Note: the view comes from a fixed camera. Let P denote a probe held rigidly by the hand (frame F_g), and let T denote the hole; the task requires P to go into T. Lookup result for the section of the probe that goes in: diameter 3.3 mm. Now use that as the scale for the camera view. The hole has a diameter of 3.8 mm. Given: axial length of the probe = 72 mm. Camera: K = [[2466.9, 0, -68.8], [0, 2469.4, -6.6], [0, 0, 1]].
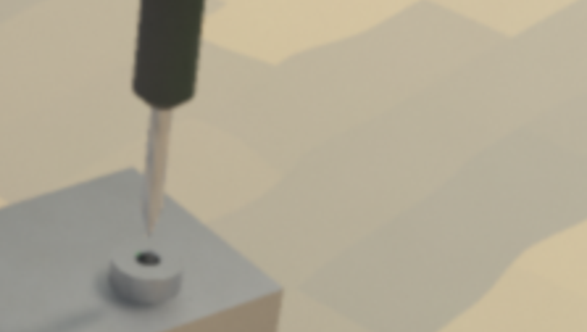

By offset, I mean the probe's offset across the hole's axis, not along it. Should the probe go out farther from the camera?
Yes
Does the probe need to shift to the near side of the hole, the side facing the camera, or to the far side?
far
